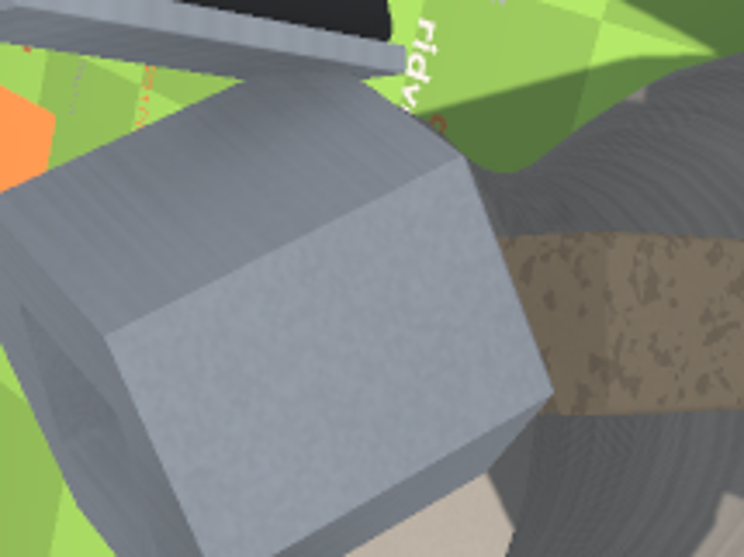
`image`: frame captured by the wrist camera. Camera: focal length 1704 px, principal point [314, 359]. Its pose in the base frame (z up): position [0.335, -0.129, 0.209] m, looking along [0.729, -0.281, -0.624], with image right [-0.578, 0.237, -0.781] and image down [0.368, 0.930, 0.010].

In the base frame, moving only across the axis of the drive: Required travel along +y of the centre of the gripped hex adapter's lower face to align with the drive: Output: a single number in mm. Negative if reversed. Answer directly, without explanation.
+2.5

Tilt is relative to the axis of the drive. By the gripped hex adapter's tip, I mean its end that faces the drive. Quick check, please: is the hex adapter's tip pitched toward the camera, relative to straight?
Yes

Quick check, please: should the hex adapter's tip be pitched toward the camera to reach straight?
No

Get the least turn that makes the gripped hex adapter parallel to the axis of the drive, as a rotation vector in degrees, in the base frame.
[19, -24, 0]

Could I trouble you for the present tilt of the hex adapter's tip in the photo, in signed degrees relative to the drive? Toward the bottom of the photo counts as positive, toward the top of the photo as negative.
-26.5°

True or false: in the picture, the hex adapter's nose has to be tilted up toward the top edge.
False

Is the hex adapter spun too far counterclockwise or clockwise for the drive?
Clockwise

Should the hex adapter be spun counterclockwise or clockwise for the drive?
Counterclockwise

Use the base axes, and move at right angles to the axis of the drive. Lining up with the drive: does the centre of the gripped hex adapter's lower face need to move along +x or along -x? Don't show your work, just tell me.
+x

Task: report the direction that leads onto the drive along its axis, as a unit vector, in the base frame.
[0.00, 0.00, -1.00]

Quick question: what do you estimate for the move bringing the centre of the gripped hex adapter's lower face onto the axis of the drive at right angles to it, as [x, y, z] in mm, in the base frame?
[3.7, 2.5, 0.0]

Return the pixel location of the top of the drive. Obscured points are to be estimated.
[539, 324]

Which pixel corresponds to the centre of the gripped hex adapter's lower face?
[407, 265]

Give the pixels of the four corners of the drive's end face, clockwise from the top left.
[477, 239], [607, 229], [607, 416], [477, 410]

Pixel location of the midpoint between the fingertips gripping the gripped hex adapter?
[355, 340]

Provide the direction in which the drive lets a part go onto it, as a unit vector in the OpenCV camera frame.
[0.78, -0.01, 0.62]

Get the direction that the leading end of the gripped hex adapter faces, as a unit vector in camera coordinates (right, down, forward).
[0.83, -0.44, 0.34]

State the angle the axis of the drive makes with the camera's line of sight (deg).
43.8

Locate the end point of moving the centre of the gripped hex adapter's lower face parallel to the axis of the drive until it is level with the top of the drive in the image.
[566, 270]

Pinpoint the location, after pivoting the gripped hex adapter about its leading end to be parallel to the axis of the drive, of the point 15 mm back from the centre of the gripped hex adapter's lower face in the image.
[216, 259]

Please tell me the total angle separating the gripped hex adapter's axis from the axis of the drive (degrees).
30.3
